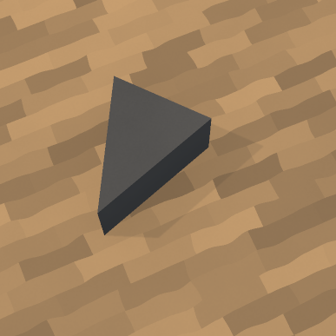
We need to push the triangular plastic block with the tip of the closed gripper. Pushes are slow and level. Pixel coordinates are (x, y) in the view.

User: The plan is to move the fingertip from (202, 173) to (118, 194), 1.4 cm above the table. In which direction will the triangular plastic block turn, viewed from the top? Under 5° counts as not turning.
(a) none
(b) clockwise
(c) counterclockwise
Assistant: b
